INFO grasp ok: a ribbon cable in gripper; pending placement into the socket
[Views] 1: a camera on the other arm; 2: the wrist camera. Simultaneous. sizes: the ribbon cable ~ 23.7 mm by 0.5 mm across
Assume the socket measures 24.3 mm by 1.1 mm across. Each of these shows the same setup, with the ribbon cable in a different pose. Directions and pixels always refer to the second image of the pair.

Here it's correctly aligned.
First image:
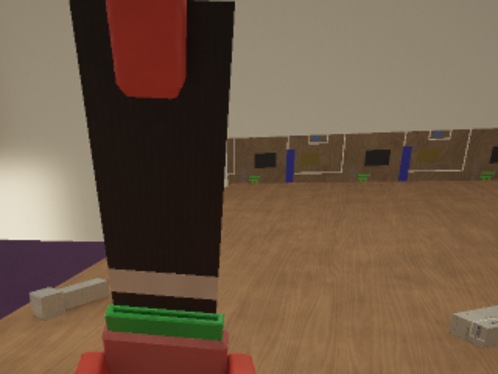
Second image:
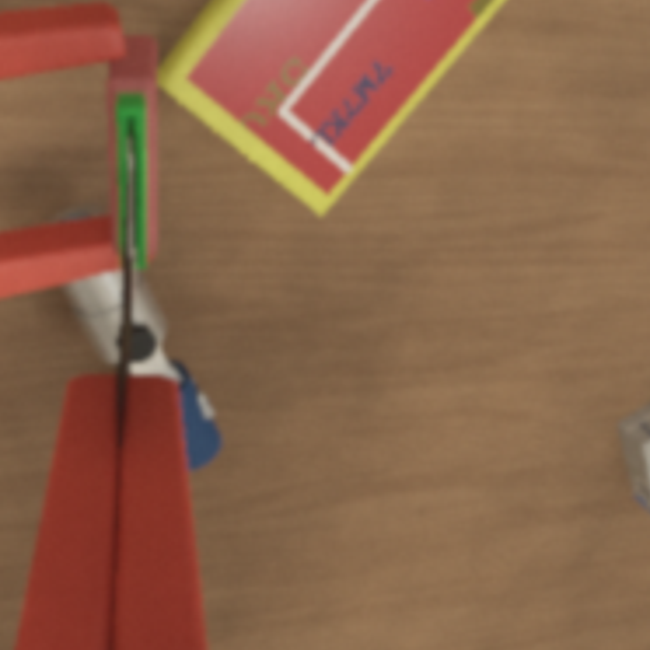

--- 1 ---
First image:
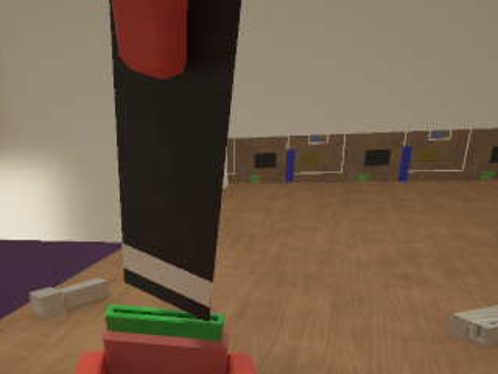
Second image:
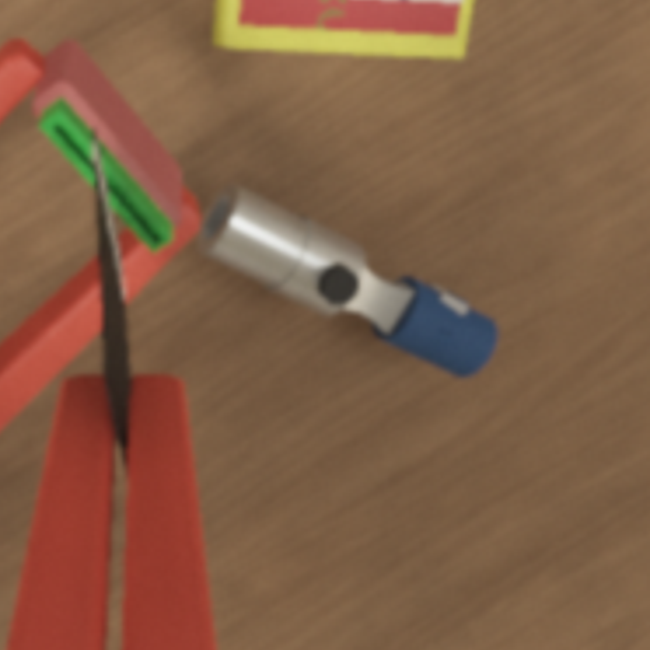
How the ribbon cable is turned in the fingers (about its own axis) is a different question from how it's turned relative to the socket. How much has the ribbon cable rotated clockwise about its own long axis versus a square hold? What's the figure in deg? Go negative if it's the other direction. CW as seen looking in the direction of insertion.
-8
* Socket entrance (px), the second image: (108, 186)
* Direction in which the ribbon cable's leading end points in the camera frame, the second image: [-0.06, -0.64, 0.77]
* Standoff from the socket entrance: 4 mm

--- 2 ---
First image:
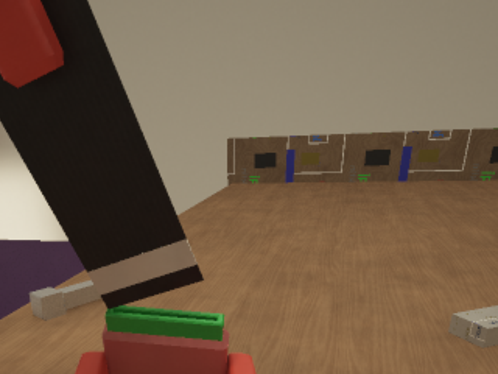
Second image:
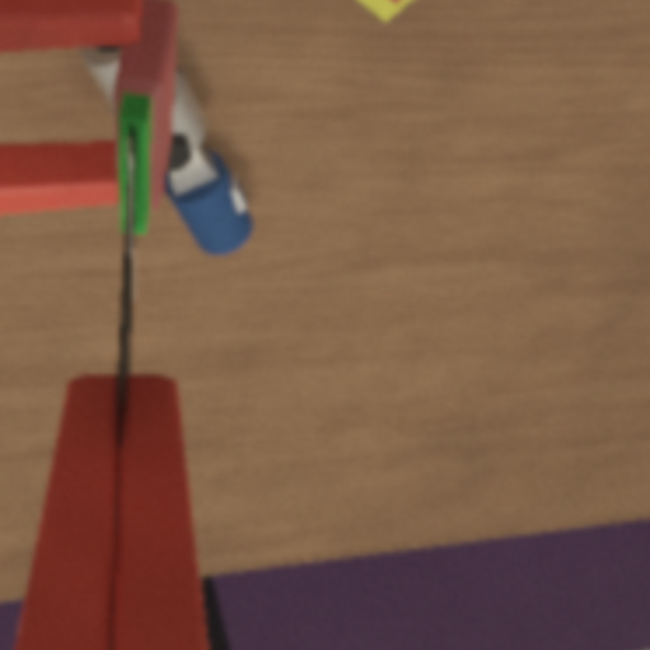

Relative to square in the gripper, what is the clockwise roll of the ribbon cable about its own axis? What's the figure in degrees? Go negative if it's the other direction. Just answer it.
0
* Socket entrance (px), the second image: (132, 182)
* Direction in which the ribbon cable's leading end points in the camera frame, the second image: [0.00, -0.65, 0.76]
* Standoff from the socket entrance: 5 mm

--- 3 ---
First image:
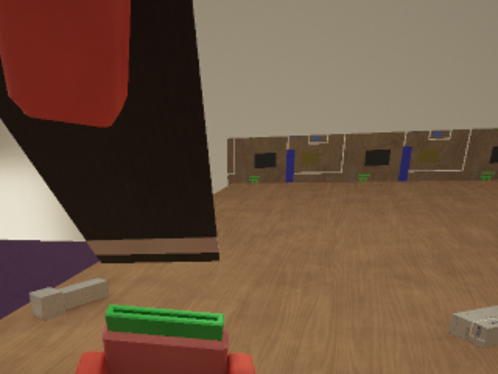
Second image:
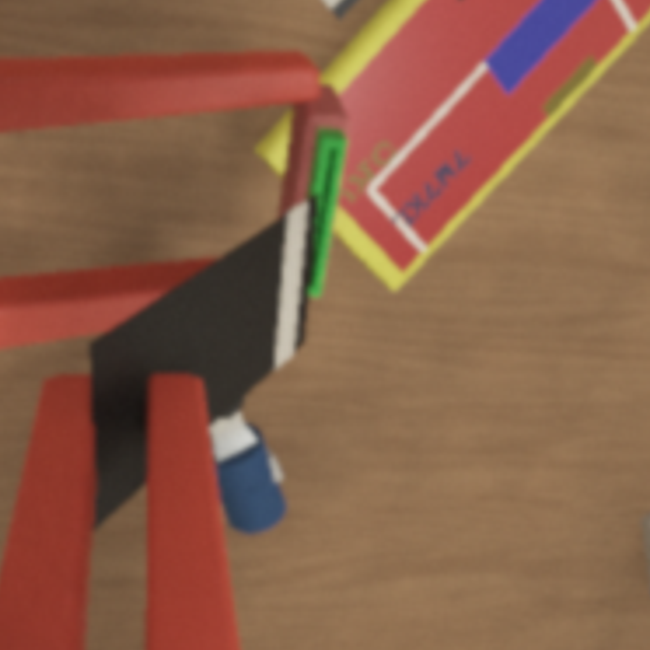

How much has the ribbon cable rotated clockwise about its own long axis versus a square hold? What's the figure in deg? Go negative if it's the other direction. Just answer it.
1
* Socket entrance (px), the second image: (321, 221)
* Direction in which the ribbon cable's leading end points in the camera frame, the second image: [0.52, -0.41, 0.75]
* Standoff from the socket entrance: 17 mm

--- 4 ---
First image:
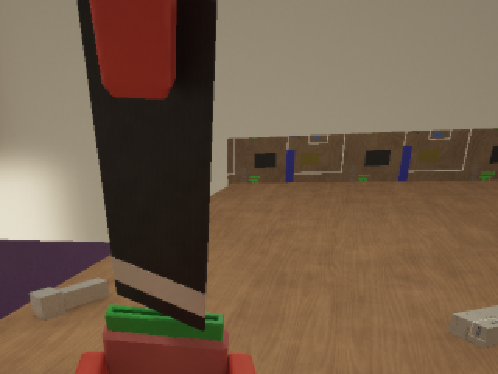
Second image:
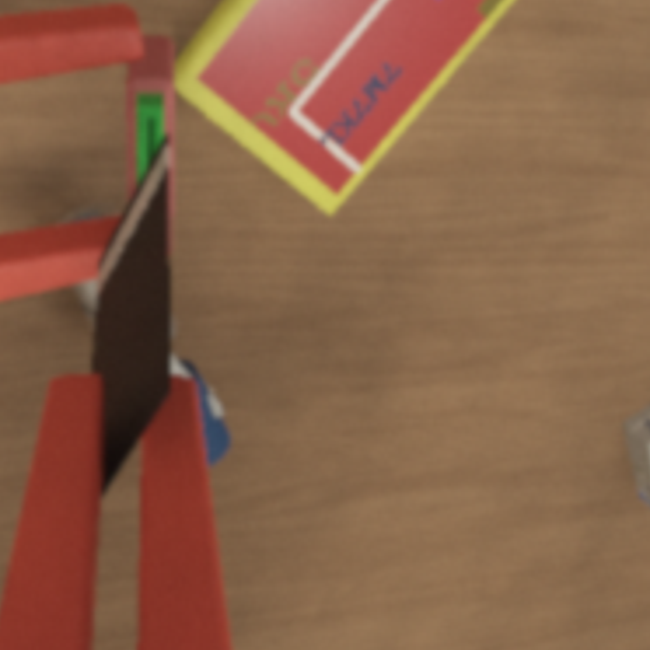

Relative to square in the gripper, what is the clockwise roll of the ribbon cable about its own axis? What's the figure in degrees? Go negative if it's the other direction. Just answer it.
26
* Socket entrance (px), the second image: (150, 193)
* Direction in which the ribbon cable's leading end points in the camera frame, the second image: [0.00, -0.65, 0.76]
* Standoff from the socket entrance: 3 mm
